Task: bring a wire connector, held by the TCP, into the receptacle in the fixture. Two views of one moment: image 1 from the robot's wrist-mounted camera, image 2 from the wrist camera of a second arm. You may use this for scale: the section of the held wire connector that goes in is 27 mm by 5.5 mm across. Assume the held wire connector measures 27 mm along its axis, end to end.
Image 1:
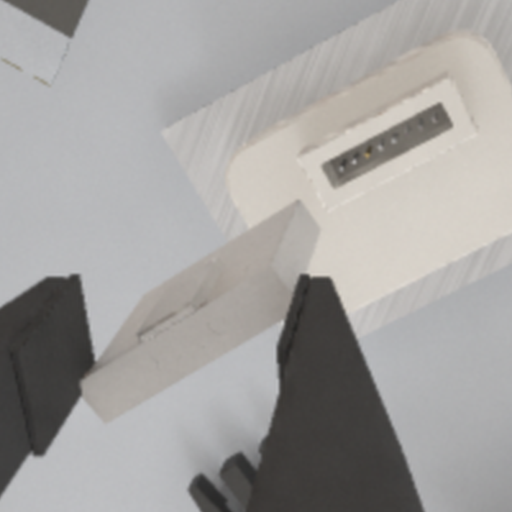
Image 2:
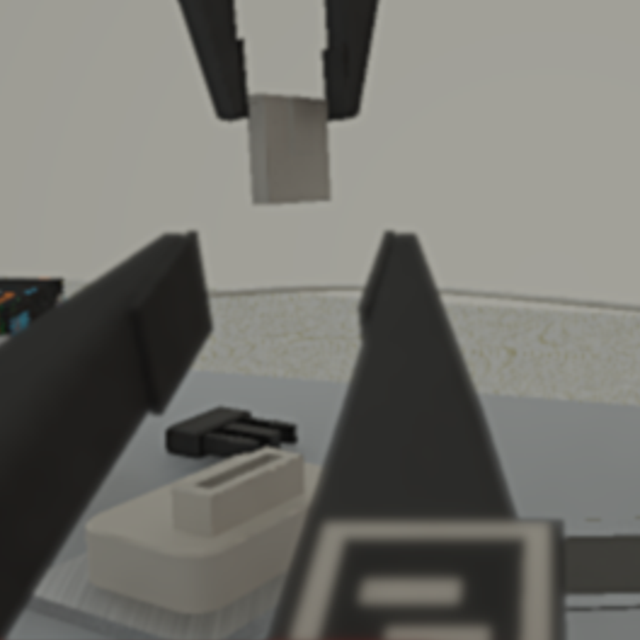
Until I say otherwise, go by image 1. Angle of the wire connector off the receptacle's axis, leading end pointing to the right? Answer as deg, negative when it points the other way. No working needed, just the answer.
0

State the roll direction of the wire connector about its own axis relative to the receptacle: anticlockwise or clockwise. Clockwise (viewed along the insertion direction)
Anticlockwise

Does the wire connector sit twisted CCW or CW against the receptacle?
It sits twisted 4° CCW.

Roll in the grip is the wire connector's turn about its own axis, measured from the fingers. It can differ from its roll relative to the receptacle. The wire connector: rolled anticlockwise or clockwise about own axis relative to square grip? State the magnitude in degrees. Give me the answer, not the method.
32 degrees anticlockwise

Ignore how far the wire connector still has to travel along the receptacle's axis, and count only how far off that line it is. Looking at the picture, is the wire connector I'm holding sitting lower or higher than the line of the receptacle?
lower

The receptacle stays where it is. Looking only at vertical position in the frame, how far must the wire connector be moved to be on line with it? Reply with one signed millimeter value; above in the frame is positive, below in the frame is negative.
+4 mm

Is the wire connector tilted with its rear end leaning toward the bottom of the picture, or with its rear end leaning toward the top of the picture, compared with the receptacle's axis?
Down

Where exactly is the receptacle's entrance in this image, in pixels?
(386, 146)

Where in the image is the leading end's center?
(231, 263)

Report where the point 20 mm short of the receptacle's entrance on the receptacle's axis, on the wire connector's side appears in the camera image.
(380, 166)

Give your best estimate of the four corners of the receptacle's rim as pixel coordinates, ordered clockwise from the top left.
(319, 164), (441, 100), (454, 127), (333, 190)

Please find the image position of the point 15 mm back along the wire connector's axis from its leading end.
(207, 306)

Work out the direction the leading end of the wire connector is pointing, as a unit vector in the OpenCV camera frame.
[0.01, -0.42, 0.91]

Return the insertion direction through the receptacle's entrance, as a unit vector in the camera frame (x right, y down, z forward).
[0.00, -0.35, 0.94]

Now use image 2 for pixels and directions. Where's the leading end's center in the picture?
(293, 202)

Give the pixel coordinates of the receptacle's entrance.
(240, 470)

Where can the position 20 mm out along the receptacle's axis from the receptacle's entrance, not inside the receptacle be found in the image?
(237, 394)

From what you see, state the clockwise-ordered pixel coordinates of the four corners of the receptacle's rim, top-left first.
(192, 485), (268, 452), (284, 456), (209, 489)

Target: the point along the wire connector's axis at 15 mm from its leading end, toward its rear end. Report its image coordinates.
(290, 144)

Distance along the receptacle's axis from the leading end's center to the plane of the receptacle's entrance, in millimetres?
67 mm

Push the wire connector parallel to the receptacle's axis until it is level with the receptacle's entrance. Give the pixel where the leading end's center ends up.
(299, 452)

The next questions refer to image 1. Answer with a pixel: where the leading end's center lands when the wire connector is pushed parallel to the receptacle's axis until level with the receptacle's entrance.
(297, 167)

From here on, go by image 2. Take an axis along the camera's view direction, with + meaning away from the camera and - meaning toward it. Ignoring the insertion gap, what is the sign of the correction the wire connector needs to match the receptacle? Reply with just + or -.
-
